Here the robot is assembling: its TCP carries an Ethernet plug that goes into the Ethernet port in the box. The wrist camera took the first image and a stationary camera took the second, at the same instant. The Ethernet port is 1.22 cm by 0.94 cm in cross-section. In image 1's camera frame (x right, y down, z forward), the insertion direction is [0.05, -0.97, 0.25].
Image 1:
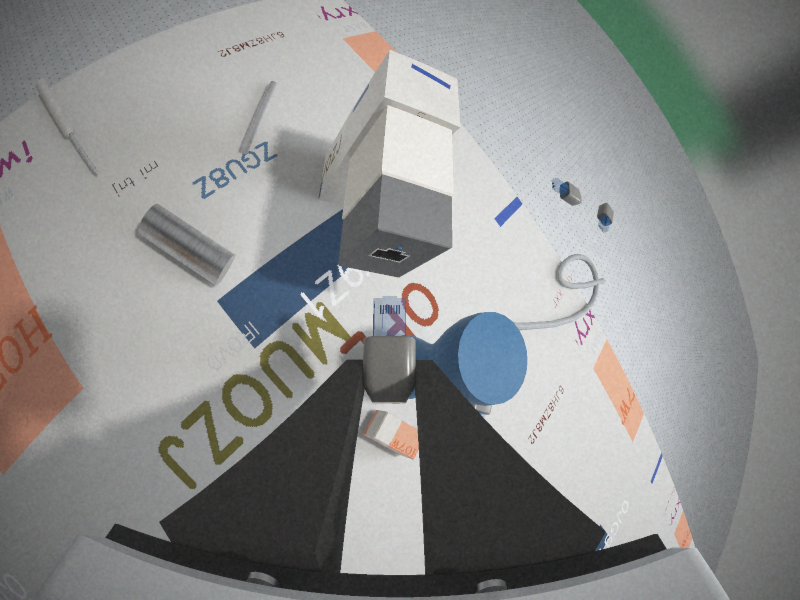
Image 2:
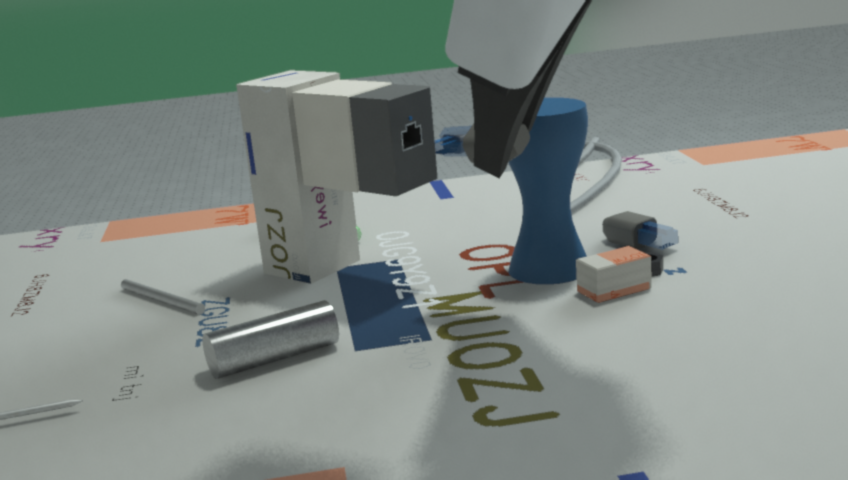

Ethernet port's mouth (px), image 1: [389, 255]
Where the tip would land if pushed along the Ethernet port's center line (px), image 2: [414, 138]
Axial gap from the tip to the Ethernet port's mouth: 17.3 mm
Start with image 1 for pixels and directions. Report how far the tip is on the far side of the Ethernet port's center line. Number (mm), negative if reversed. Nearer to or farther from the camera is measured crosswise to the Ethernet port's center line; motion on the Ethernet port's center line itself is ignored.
+1.3
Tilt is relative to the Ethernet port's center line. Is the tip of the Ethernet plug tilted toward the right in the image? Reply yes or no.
no
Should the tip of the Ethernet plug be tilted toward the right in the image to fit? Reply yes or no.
yes
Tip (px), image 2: [446, 141]
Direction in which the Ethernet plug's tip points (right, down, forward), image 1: [0.00, -0.94, 0.34]
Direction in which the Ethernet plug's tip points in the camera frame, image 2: [-0.77, -0.04, 0.63]
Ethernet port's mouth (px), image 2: [411, 137]
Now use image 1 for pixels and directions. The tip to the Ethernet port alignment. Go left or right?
Left
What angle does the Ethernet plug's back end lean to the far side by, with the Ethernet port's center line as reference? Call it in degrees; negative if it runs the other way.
-5
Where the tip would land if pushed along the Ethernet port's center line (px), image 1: [392, 257]
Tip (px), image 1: [389, 300]
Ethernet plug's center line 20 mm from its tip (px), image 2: [485, 140]
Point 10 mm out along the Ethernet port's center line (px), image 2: [430, 139]
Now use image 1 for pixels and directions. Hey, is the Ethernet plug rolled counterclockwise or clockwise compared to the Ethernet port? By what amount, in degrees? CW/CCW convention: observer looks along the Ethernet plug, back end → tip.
27 deg counterclockwise
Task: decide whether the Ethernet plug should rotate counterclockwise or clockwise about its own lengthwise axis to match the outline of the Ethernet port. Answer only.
Clockwise
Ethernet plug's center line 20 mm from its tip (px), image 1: [389, 353]
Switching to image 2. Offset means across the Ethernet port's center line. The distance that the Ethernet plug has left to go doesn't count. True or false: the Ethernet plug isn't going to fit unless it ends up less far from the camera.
True
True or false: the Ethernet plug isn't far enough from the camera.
False
